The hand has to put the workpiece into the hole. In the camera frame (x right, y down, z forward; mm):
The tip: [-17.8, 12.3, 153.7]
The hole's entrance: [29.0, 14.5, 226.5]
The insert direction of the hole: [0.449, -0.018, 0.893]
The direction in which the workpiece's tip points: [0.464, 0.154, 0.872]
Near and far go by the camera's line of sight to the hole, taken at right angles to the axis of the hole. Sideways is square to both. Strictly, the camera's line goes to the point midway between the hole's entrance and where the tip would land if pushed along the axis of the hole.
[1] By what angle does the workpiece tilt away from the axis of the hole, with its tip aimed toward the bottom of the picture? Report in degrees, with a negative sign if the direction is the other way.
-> +10
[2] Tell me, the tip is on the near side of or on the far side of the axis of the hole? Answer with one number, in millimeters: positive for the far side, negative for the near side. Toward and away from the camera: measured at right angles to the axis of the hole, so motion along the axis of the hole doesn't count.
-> +8.2
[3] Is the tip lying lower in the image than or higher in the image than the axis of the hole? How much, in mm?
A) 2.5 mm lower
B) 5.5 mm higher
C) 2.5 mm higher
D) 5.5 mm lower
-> B
